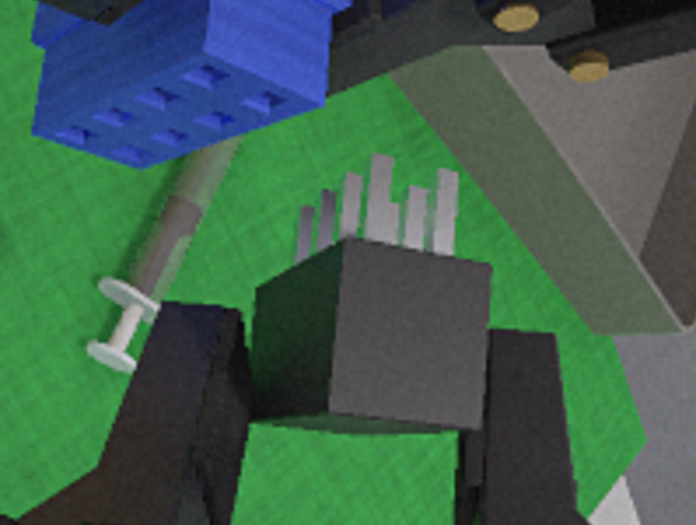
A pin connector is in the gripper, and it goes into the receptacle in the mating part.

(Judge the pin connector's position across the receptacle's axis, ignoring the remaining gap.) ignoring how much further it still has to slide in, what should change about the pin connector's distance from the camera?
make it closer

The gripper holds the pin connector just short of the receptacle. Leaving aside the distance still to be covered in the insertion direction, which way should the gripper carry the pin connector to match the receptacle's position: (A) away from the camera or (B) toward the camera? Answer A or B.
B

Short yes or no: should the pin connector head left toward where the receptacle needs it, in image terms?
Yes

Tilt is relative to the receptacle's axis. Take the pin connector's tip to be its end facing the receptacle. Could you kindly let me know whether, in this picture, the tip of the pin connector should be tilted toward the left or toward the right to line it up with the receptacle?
The tip should be tilted toward the left.

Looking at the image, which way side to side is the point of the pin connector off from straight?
Right

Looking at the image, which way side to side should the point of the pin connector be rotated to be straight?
Left

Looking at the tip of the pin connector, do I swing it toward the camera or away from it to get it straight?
Away

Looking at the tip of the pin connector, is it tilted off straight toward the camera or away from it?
Toward

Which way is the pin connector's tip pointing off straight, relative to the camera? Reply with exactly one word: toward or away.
toward
